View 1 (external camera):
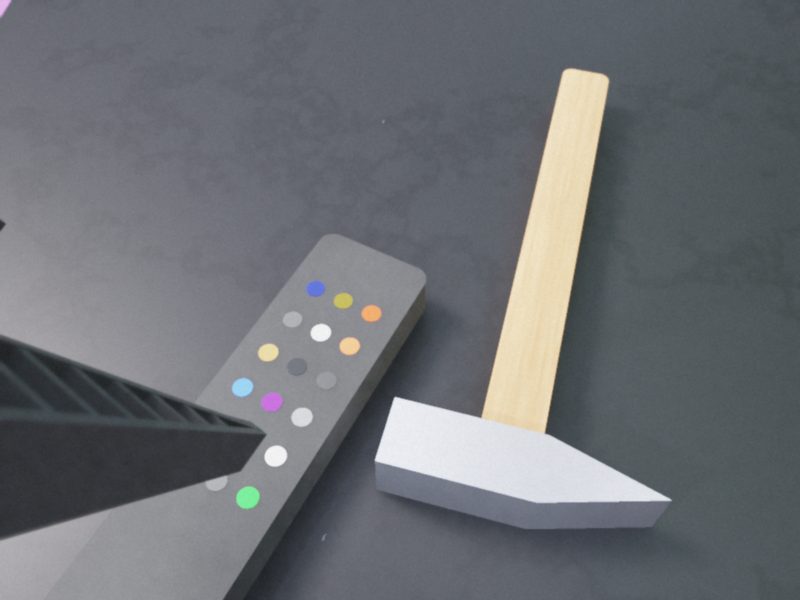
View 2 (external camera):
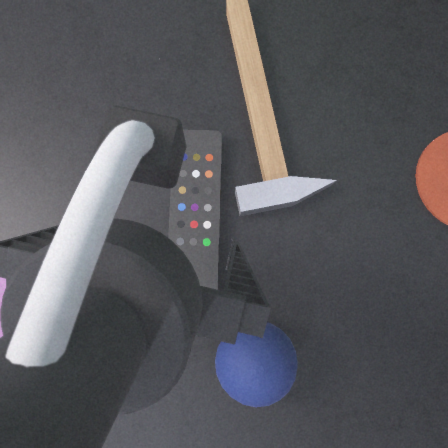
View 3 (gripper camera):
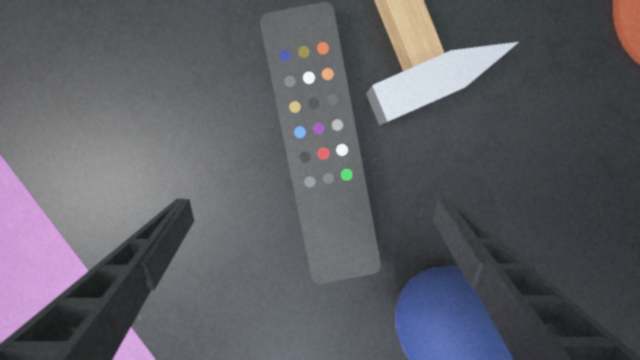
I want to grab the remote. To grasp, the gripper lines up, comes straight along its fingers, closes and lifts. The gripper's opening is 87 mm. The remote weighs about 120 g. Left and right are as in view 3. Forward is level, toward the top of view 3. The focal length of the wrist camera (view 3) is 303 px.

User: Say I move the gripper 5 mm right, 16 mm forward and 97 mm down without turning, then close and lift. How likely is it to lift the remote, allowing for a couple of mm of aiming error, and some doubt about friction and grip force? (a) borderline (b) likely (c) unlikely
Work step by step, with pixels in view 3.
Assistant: Open fingertips: (257, 162) and (386, 162)
Their height above the table: 7 mm
Way in: clear.
The fingers overlap it by 15 mm from their tips.
Width at the pads: 49 mm
Once gripped, the pads press on it about 10° from head-on.
Weight: about 120 g
Center of mass: (321, 147)
The pads can hold that.
Answer: b
